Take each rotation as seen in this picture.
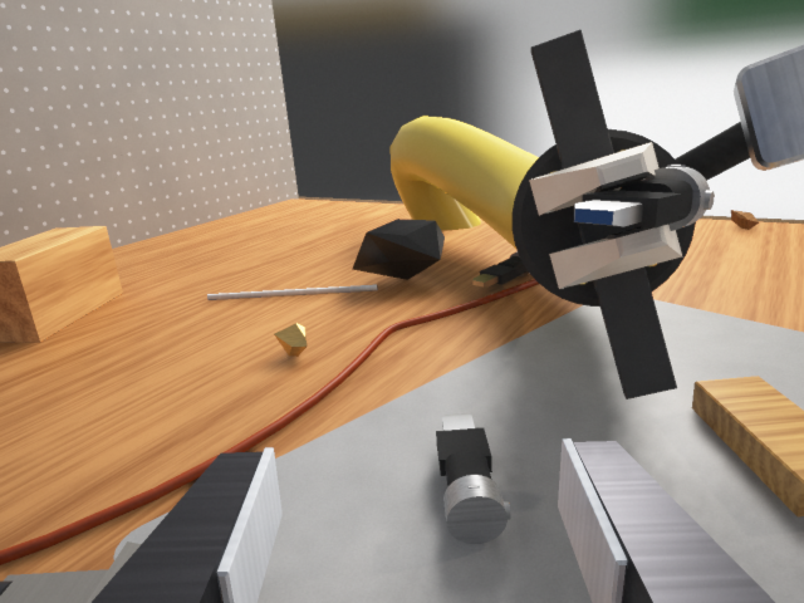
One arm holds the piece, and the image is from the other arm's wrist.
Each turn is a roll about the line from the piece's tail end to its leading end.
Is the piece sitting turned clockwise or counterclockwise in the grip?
clockwise
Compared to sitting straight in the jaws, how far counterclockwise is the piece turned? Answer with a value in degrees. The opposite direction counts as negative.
-20.6
